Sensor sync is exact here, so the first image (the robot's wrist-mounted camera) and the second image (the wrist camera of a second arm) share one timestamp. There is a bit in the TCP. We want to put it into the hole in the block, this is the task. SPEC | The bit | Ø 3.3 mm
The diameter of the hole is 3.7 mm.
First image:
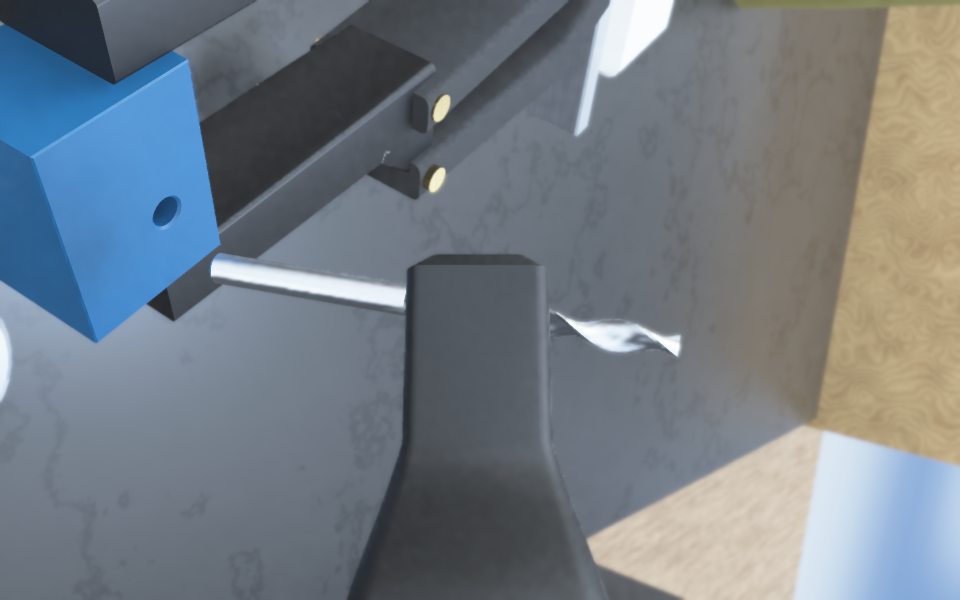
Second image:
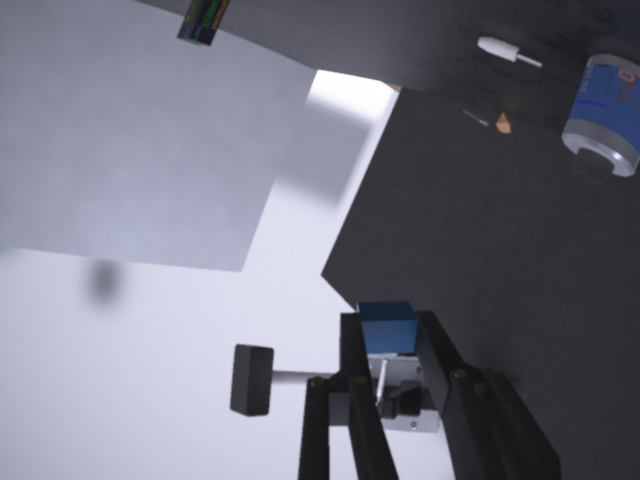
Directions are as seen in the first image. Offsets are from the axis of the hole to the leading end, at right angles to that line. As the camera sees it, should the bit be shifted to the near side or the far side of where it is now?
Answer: the far side
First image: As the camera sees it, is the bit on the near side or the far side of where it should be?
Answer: the near side
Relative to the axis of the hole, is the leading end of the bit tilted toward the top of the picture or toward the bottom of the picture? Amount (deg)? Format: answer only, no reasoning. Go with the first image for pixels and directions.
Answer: Down, 19°
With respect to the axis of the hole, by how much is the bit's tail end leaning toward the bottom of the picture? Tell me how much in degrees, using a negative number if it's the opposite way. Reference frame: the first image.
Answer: -19
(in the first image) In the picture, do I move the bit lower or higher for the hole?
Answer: Move it higher in the picture.
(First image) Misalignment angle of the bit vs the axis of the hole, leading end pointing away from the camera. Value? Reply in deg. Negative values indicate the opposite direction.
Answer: -3
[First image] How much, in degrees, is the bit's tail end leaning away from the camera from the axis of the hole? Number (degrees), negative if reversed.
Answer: 3
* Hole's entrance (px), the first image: (167, 212)
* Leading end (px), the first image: (215, 267)
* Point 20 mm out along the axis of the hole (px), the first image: (304, 292)
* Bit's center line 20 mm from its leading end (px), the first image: (392, 297)
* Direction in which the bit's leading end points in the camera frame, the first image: [-0.96, -0.16, 0.21]
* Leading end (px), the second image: (386, 358)
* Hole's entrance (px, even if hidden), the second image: (390, 345)
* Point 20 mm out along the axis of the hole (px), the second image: (386, 376)
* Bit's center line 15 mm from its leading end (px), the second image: (381, 384)
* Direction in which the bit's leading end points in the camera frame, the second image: [0.13, -0.99, 0.00]
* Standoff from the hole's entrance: 10.6 mm
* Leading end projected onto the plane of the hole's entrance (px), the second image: (388, 342)
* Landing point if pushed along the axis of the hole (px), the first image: (144, 225)
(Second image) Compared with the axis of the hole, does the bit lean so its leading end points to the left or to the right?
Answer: Right
